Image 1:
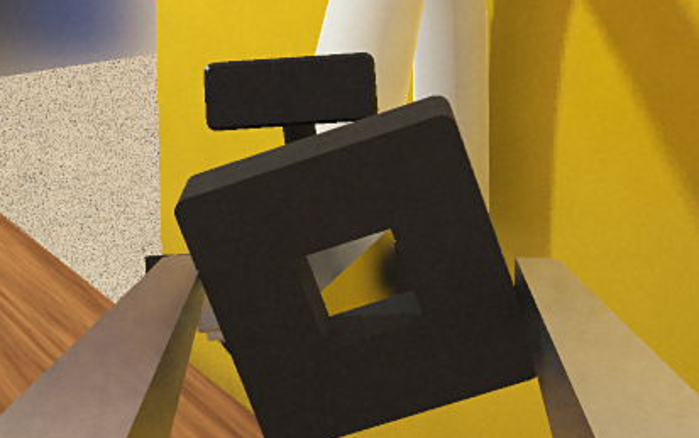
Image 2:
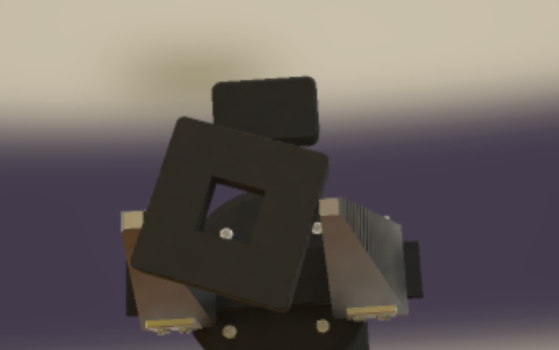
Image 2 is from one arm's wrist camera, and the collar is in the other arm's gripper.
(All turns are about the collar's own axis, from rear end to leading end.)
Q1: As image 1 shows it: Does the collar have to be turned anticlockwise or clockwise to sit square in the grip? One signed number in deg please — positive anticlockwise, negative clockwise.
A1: -19
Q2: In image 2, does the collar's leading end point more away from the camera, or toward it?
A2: toward
